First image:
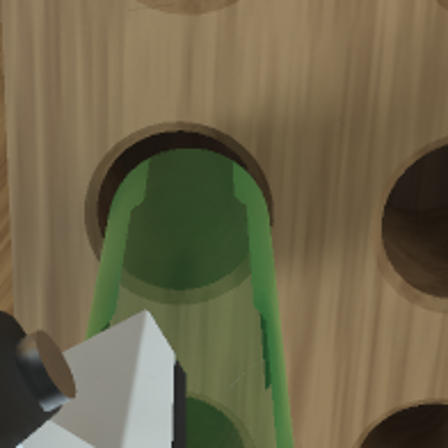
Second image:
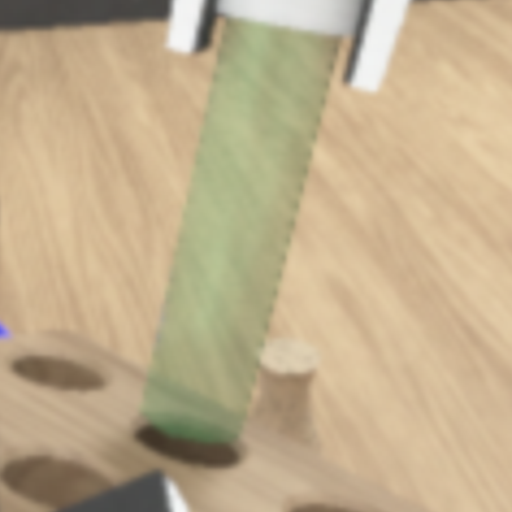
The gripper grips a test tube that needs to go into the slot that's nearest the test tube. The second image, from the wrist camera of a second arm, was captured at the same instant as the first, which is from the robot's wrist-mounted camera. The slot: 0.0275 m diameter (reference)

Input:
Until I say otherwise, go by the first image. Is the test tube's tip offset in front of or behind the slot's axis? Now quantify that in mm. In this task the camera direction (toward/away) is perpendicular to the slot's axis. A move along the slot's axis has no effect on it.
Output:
0 mm
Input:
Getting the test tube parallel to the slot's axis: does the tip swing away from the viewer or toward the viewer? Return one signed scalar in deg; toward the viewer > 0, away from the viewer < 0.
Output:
-1
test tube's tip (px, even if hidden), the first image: (189, 225)
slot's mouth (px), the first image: (178, 216)
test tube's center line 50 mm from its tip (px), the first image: (183, 363)
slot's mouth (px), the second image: (189, 439)
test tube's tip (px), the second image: (190, 422)
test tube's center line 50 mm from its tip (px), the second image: (235, 233)
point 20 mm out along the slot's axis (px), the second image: (207, 367)
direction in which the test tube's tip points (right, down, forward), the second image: [-0.17, 0.93, 0.33]
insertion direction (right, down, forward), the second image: [-0.18, 0.92, 0.34]
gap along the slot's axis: 5 mm
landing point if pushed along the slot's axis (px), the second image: (186, 440)
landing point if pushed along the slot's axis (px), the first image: (189, 215)
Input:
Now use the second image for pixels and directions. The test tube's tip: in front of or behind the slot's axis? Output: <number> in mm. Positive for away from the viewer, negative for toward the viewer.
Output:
-2
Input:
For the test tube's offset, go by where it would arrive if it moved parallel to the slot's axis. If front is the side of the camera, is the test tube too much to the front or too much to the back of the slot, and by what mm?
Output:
Too much to the front, 2 mm.
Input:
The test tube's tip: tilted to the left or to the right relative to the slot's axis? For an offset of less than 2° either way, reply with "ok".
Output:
ok
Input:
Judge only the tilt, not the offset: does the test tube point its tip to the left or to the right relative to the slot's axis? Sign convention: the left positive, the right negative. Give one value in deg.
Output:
-1
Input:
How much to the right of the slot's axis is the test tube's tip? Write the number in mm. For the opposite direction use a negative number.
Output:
-1
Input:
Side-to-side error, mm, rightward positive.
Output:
-1 mm
